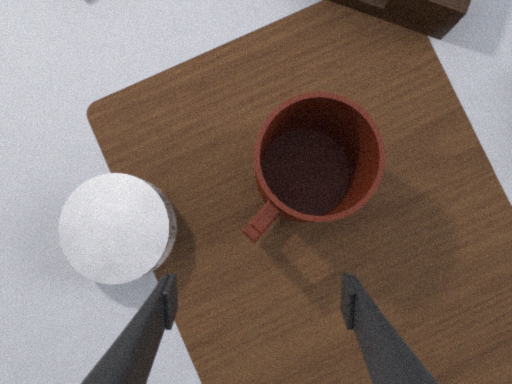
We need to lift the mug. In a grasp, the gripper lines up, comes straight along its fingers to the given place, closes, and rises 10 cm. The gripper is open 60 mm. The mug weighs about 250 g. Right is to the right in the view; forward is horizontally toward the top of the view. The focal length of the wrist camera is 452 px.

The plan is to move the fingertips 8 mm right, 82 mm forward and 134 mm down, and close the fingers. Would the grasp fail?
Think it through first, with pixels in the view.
Open fingertips: [226, 138] and [315, 138]
Their height above the table: 79 mm
Way in: clear.
The fingers overlap it by 25 mm from their tips.
Width at the pads: 10 mm
Once gripped, the pads press on it about 10° from head-on.
Weight: about 250 g
Center of mass: [304, 173]
The pads can hold that.
Answer: No.

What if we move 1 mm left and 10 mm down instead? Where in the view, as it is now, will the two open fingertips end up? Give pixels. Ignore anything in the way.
[180, 286] and [334, 286]

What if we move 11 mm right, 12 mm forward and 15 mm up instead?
[202, 262] and [381, 261]

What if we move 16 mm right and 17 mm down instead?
[224, 284] and [372, 284]
